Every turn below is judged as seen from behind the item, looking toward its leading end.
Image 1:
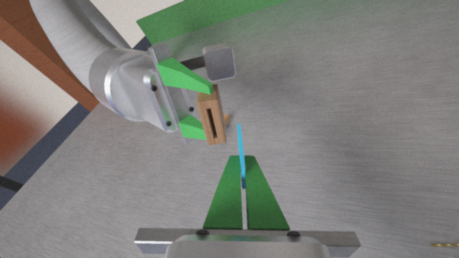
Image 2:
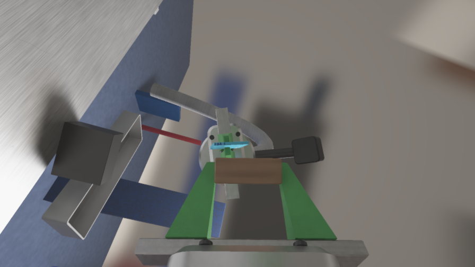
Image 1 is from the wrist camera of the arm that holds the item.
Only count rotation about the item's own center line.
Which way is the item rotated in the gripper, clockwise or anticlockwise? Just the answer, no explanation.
Anticlockwise
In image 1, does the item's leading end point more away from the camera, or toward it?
Away
